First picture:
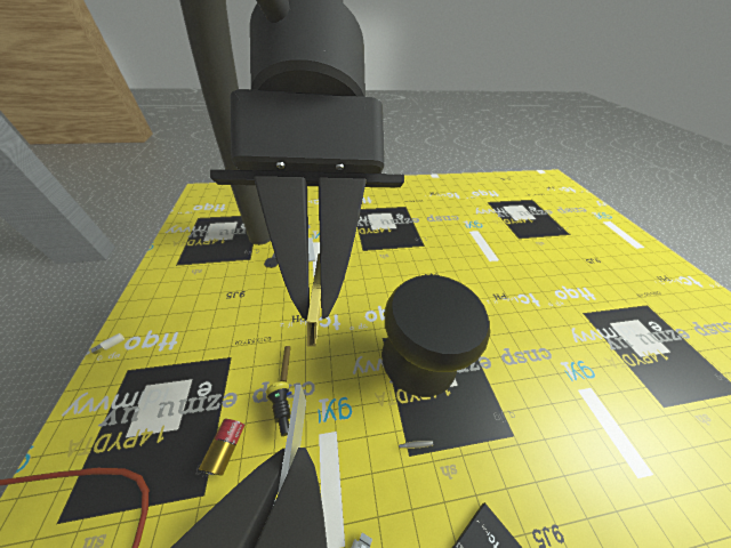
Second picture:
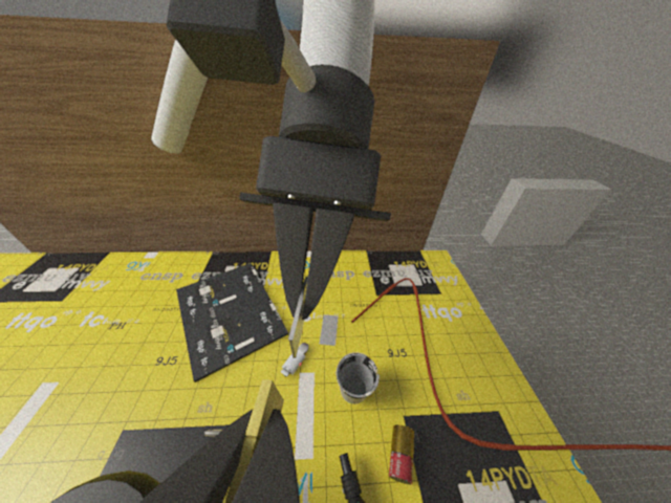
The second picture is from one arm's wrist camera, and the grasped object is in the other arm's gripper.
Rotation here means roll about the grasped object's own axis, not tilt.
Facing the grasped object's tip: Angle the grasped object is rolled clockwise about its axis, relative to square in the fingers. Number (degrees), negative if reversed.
-5
